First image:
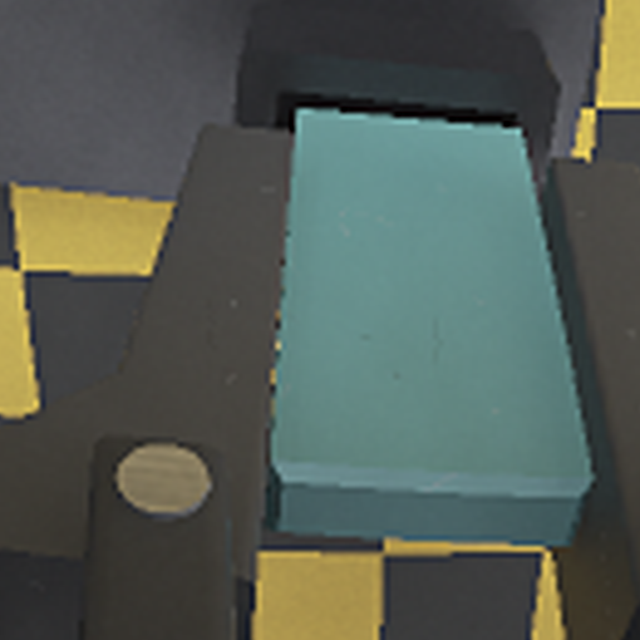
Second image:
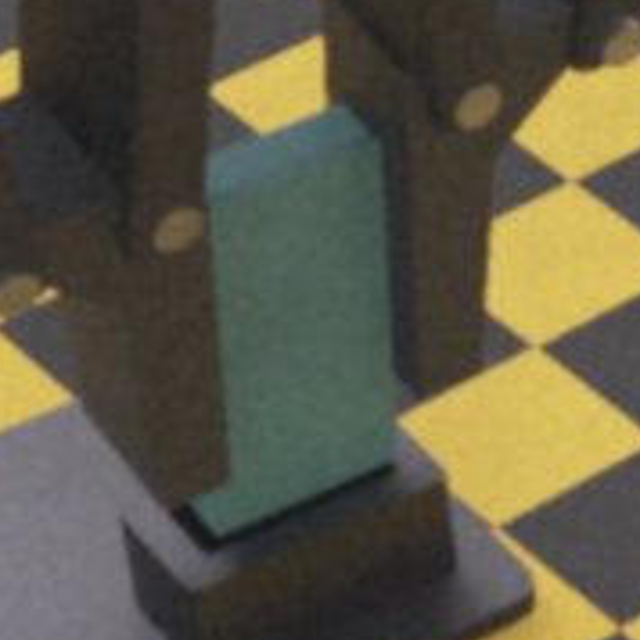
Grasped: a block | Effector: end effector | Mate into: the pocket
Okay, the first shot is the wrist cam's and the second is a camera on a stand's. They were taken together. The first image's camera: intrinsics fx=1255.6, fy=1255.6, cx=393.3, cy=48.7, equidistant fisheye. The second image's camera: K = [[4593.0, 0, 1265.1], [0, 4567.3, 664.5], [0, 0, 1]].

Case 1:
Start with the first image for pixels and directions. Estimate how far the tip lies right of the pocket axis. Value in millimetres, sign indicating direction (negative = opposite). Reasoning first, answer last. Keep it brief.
Tip at (405, 144), pocket at (392, 142)
Gap along the axis ≈ 0.5 mm
Pushed straight in, it lands at (405, 142)
Its miss has a component of 12.4 px right
Scale that way ≈ 11.49 px/mm
Offset = 12.4 / 11.49 = 1.1 mm
So: 1.1
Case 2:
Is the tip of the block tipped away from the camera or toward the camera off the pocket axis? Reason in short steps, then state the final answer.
Tip at (405, 144)
30 mm back along its center line: (419, 379)
If it were straight, that would be at (423, 338)
The difference has a component of 42.2 px away from the camera
At about 12.27 px/mm, that's 42.2 / 12.27 = 3.4 mm
Its back end leans asin(3.4 / 30) = 7° that way, so its tip points toward the camera
So: toward
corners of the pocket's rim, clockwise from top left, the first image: (277, 90), (516, 113), (503, 192), (270, 171)
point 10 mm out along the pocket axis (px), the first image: (396, 195)
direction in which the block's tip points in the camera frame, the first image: [-0.02, -0.46, 0.89]
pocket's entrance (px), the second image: (283, 491)
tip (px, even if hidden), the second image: (291, 482)
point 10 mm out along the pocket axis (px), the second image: (270, 411)
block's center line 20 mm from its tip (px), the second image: (280, 332)
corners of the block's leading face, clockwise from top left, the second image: (197, 503), (360, 432), (385, 461), (221, 533)
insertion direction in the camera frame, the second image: [-0.03, 0.73, 0.69]
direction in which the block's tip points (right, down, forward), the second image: [-0.11, 0.66, 0.74]
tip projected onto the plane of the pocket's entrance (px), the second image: (292, 486)
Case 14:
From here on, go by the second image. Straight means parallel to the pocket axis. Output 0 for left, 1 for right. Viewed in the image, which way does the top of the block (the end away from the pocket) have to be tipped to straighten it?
0
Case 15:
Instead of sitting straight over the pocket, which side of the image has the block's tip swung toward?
Left
